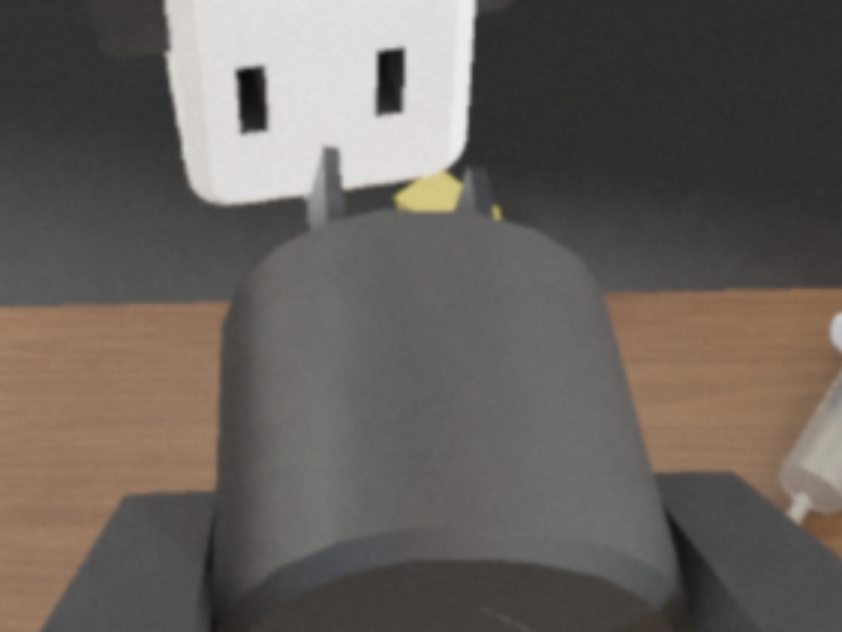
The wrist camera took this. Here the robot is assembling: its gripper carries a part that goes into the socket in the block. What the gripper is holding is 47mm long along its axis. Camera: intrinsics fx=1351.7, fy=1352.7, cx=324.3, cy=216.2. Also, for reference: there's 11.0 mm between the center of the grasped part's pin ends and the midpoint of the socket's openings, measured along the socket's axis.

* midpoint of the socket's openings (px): x=321, y=91
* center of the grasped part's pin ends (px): x=395, y=182
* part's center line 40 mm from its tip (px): x=441, y=580
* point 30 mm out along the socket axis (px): x=398, y=330
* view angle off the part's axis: 39.7°
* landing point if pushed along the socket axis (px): x=368, y=105

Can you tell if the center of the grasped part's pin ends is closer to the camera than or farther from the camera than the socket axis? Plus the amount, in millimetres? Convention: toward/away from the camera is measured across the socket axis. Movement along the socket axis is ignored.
farther, 3.4 mm

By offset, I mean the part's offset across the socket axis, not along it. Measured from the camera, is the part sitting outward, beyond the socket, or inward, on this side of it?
Outward

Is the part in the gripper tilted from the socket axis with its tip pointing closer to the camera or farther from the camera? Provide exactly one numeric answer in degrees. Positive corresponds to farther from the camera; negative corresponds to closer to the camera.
3.7

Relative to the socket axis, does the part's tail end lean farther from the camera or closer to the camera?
closer

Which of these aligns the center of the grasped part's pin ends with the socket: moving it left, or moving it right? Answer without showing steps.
left

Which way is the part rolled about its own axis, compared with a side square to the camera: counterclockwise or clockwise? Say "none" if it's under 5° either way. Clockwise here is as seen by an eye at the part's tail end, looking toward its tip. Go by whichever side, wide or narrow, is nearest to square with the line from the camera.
clockwise

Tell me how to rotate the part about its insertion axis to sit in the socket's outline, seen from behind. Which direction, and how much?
Counterclockwise, 12.7 degrees

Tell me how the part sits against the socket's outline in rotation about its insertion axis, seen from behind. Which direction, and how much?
Clockwise, 12.7 degrees

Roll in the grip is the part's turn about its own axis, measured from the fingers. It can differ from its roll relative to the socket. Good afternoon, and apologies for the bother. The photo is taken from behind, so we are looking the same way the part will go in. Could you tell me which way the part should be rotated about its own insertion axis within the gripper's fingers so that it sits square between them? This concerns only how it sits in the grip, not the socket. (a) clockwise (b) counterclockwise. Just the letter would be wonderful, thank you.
b

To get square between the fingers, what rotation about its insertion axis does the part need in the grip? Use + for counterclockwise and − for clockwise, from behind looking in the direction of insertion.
12.7°

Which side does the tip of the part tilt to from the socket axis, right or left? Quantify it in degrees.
right, 8.4°
